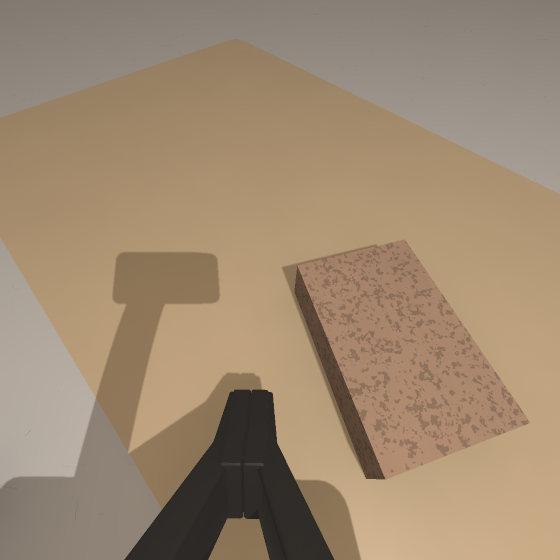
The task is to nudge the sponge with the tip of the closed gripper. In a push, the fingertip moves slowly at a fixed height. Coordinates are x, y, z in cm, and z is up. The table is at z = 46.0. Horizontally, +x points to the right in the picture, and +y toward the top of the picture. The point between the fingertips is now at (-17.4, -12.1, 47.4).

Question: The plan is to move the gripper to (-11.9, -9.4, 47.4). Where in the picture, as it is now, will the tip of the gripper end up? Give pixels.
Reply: (369, 352)

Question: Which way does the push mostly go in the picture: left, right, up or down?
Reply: right

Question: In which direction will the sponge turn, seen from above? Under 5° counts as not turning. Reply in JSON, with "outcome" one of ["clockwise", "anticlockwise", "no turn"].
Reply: {"outcome": "no turn"}
